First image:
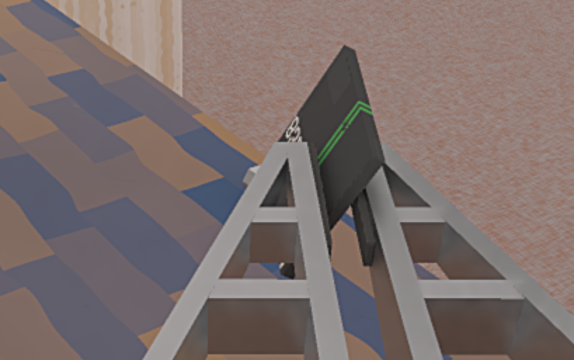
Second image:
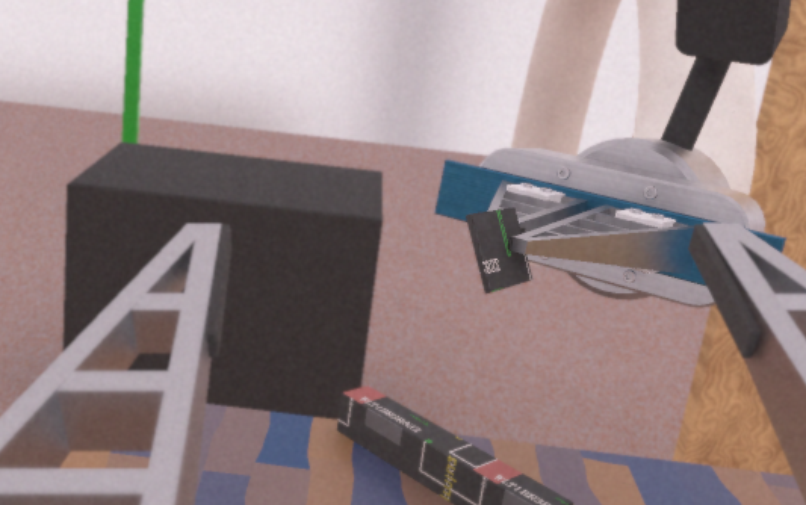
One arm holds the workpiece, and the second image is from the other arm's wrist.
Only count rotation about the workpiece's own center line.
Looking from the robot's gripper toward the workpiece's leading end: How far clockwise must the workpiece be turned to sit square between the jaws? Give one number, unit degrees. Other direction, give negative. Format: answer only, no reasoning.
-28

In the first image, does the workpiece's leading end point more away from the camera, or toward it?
away

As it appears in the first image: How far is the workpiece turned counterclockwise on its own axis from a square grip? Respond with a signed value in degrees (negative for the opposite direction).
-28

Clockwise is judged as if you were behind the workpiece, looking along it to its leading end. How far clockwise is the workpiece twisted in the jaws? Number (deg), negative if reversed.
+28
